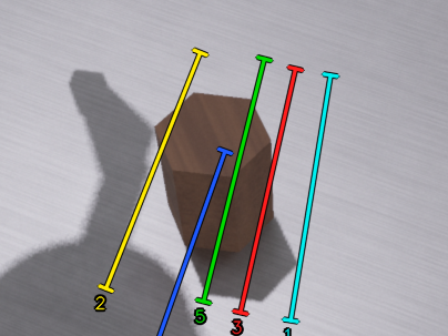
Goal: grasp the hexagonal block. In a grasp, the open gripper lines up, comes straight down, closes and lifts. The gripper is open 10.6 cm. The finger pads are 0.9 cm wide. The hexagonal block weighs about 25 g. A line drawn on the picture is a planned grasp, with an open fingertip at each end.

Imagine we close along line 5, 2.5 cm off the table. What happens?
It's held firmly, and lifts cleanly.
